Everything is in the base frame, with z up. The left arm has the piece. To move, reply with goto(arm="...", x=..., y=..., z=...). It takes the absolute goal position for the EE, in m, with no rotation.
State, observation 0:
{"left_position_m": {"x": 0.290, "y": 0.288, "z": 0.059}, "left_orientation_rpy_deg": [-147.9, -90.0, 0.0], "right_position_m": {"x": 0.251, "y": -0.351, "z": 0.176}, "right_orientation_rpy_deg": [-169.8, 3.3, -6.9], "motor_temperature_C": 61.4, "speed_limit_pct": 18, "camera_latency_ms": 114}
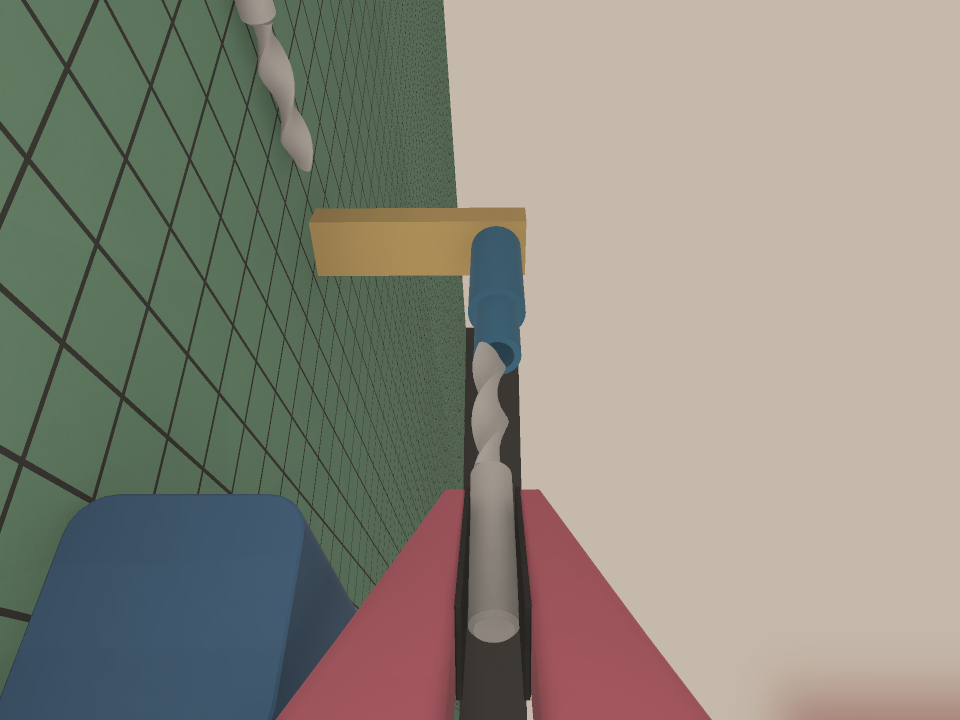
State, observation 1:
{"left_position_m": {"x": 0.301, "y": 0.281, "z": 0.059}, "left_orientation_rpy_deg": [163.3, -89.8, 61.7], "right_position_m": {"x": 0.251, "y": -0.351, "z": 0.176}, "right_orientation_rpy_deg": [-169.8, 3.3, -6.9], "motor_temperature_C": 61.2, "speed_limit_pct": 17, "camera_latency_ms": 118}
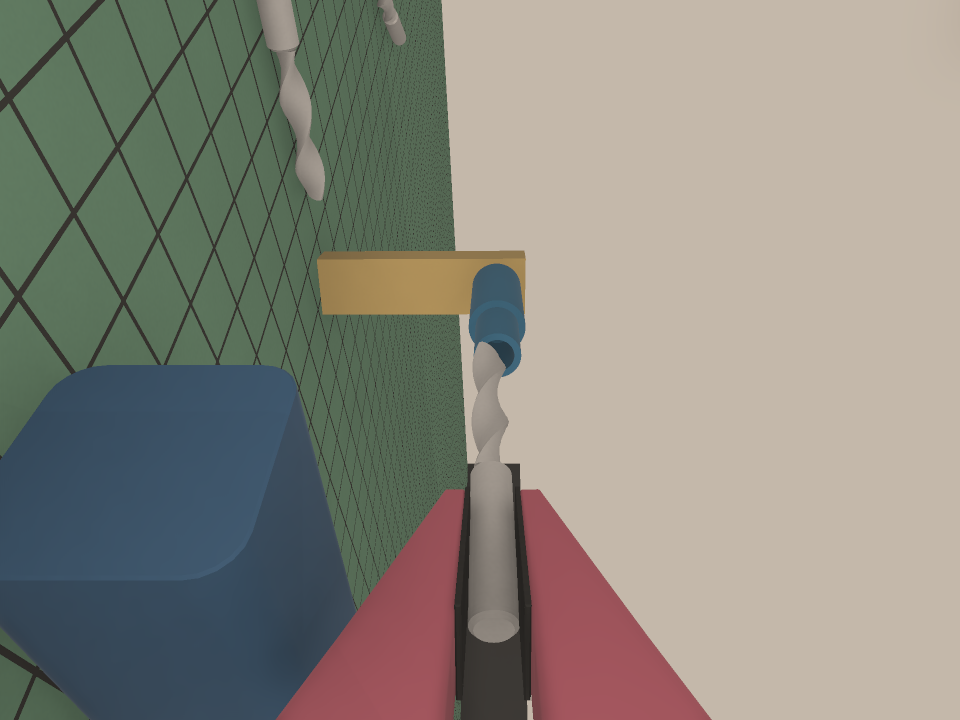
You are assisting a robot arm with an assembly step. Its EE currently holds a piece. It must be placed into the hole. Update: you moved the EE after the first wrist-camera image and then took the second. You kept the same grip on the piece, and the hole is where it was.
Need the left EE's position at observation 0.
{"x": 0.290, "y": 0.288, "z": 0.059}

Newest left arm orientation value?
[163.3, -89.8, 61.7]
